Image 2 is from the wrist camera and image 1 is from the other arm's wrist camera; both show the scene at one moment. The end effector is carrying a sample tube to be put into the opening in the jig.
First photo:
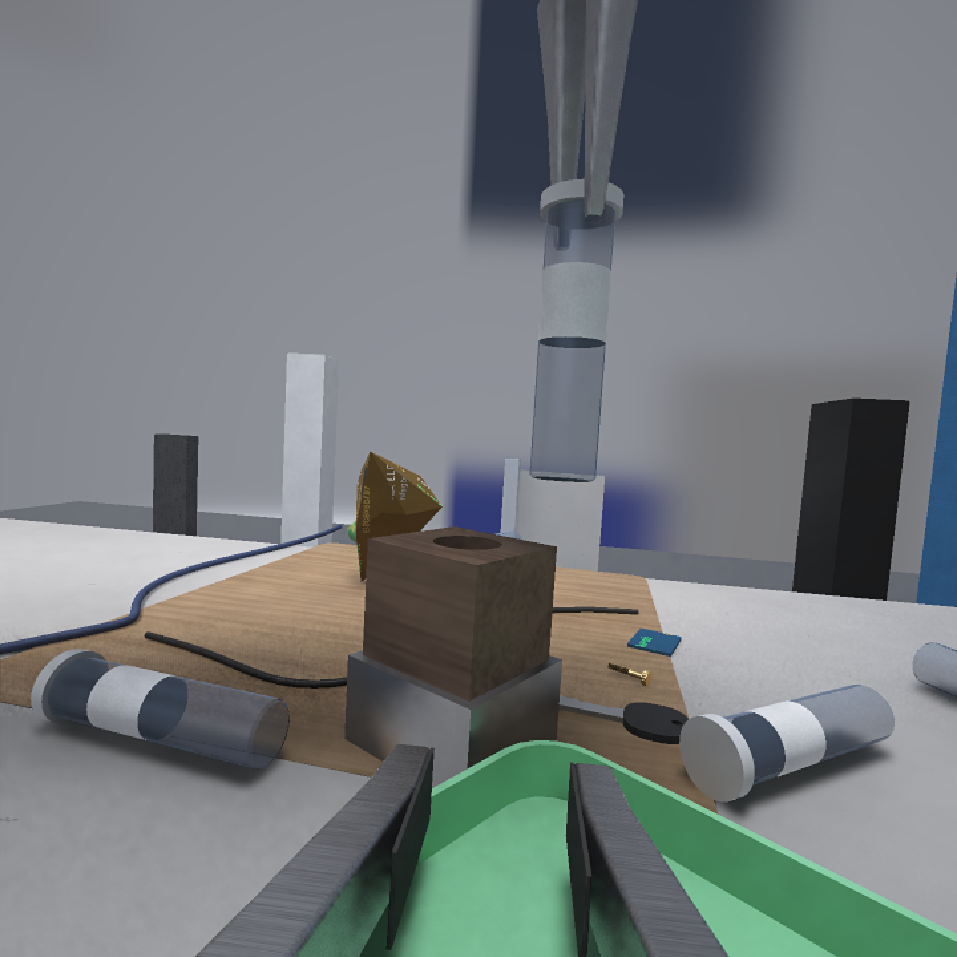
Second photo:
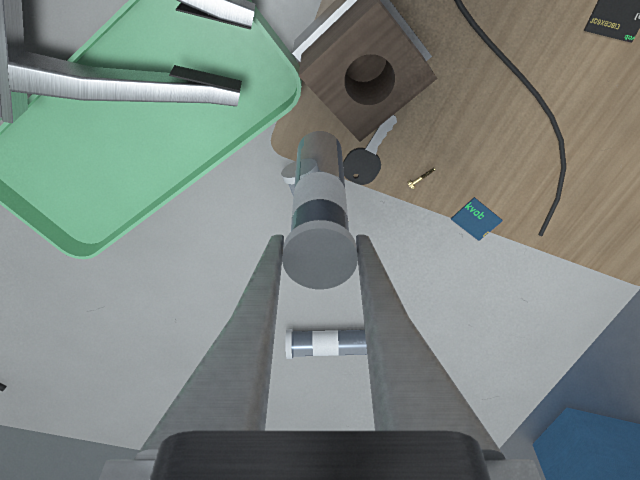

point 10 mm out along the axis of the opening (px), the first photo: [469, 515]
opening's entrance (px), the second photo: [369, 80]
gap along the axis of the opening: 26.6 mm
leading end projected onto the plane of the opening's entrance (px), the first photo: [556, 559]
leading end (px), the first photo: [562, 479]
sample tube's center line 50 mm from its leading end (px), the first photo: [573, 323]
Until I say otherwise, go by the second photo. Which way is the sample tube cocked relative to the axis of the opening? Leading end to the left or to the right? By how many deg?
left, 0.1°
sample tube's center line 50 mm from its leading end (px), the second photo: [319, 202]
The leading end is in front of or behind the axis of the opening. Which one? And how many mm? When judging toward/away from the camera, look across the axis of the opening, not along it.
behind, 22.4 mm
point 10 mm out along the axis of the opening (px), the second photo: [371, 86]
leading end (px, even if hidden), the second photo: [319, 151]
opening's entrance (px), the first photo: [467, 542]
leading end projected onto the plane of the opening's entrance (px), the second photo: [319, 130]
